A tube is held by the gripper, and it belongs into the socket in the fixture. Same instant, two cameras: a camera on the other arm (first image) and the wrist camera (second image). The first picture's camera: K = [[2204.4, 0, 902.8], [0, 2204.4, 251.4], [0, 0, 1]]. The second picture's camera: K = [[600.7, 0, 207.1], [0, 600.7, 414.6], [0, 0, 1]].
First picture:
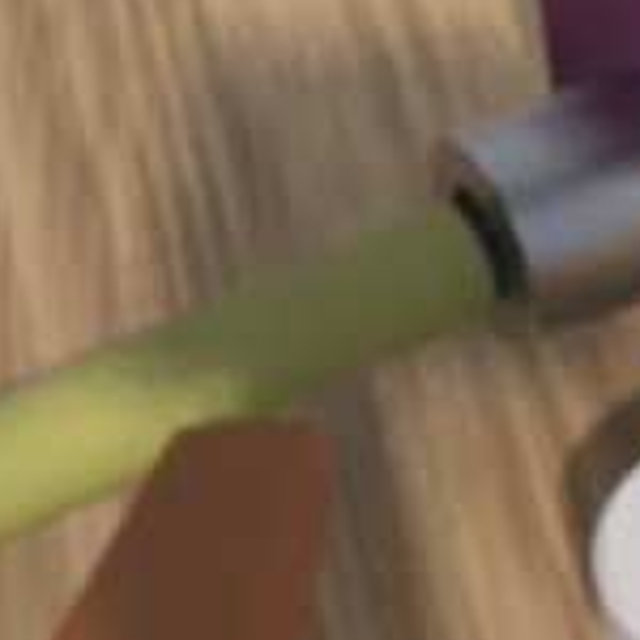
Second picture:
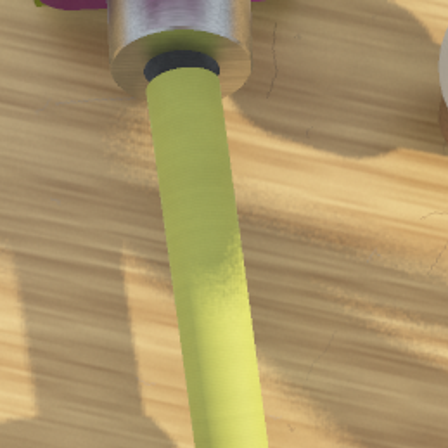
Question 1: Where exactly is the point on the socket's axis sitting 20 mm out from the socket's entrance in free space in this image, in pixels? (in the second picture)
(186, 178)
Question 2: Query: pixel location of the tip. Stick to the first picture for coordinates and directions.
(462, 259)
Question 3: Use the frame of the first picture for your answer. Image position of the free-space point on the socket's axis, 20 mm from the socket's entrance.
(316, 305)
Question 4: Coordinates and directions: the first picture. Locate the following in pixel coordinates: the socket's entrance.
(480, 243)
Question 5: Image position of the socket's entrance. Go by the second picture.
(181, 72)
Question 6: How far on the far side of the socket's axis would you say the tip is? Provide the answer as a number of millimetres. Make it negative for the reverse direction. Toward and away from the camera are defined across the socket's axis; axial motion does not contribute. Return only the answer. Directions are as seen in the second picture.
1.1
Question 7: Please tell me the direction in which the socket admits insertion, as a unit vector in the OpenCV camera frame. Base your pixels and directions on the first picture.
[0.83, -0.34, 0.45]
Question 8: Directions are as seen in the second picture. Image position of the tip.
(183, 88)
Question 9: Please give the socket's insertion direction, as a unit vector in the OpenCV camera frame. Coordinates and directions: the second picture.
[-0.04, -1.00, -0.02]
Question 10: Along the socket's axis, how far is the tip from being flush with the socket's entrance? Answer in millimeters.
2.4 mm
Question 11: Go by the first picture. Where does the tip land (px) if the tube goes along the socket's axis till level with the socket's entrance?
(481, 251)
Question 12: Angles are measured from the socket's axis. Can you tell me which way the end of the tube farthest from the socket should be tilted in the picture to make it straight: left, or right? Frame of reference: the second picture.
Left
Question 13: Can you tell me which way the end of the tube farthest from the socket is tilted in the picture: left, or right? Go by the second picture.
Right
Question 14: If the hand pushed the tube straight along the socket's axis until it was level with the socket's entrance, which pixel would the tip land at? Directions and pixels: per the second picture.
(182, 75)
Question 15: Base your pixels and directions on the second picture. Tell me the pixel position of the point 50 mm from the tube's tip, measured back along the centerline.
(217, 346)
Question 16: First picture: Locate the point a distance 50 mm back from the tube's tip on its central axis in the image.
(42, 449)
